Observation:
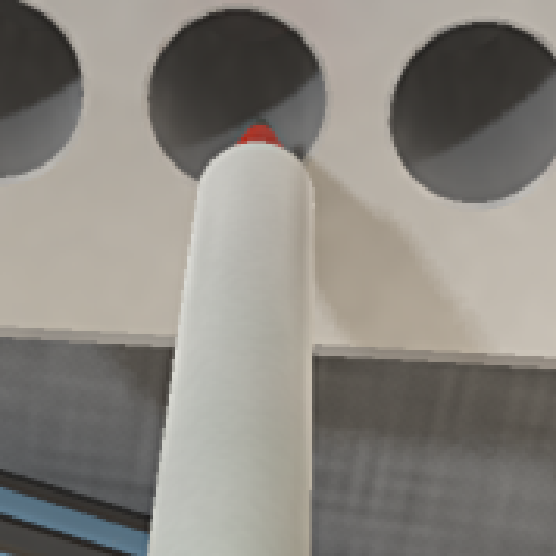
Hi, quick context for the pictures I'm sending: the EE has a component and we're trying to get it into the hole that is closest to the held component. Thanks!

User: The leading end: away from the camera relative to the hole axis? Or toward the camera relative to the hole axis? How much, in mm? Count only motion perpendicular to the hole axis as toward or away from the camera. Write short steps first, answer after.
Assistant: Leading end at (261, 123), hole at (236, 103)
Gap along the axis ≈ 1.5 mm
Pushed straight in, it lands at (261, 117)
Its miss has a component of 12.4 px away from the camera
Scale that way ≈ 12.89 px/mm
Offset = 12.4 / 12.89 = 1.0 mm
Answer: Away, 1.0 mm

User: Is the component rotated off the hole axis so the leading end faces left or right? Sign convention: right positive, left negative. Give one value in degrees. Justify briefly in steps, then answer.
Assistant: Leading end at (261, 123)
50 mm back along its center line: (243, 363)
If it were straight, that would be at (245, 366)
The difference has a component of 1.8 px left
At about 16.28 px/mm, that's 1.8 / 16.28 = 0.1 mm
Its back end leans asin(0.1 / 50) = 0° that way
Answer: 0

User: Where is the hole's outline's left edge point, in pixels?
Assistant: (147, 96)

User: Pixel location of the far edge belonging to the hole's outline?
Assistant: (229, 192)

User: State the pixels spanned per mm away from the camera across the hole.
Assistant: 12.9

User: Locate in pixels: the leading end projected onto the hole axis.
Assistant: (235, 108)

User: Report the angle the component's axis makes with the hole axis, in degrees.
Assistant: 0 deg
